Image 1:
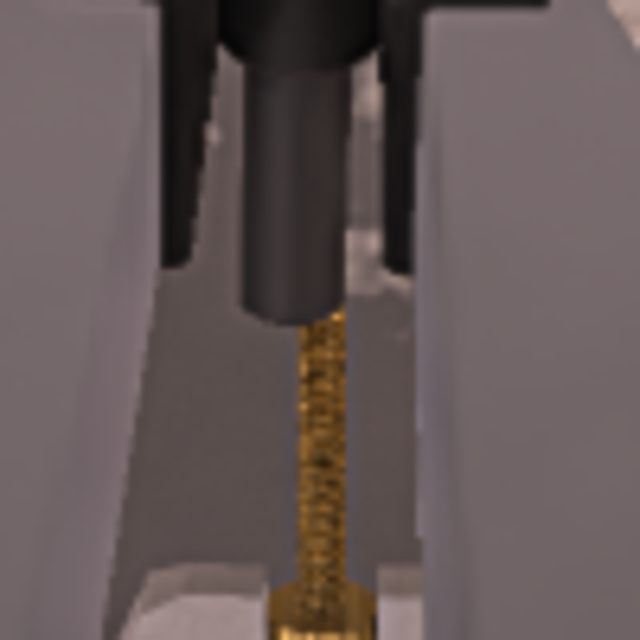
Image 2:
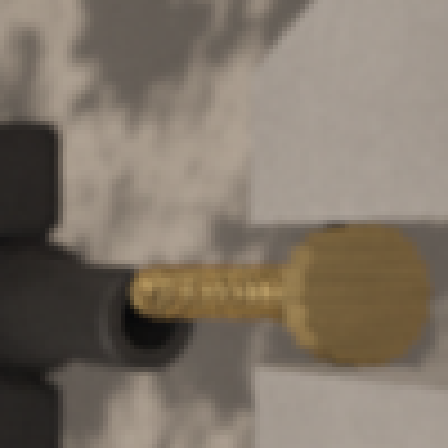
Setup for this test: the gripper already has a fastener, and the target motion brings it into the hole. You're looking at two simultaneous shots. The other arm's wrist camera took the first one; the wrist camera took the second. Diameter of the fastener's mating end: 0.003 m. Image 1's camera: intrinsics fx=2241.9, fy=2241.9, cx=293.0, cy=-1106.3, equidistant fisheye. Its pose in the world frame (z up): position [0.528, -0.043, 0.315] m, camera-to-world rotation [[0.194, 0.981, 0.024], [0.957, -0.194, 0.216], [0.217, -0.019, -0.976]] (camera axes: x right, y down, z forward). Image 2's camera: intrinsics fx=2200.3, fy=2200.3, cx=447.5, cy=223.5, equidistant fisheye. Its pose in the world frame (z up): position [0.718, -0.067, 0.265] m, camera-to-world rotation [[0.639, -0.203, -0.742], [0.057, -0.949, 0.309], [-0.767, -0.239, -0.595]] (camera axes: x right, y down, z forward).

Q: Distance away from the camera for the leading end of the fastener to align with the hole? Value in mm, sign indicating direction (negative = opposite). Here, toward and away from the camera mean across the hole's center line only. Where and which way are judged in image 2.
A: 0

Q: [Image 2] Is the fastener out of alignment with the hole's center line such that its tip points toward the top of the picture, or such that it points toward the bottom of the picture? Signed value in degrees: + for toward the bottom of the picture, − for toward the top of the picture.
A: 1.4

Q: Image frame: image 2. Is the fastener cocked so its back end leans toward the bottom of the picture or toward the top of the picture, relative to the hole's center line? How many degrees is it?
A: 1.4° up

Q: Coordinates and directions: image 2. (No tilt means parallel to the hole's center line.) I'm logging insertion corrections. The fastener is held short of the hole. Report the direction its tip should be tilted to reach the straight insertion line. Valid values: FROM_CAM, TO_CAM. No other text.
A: TO_CAM
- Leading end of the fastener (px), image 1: [321, 306]
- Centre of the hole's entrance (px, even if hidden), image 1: [291, 305]
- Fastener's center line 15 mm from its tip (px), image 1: [321, 506]
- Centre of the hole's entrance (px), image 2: [149, 320]
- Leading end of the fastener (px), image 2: [154, 289]
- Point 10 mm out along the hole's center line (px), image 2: [227, 329]
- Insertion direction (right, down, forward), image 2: [-0.54, -0.01, 0.84]
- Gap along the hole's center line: 0 mm
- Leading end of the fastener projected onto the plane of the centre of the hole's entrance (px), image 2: [152, 289]
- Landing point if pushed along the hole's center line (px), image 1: [321, 304]
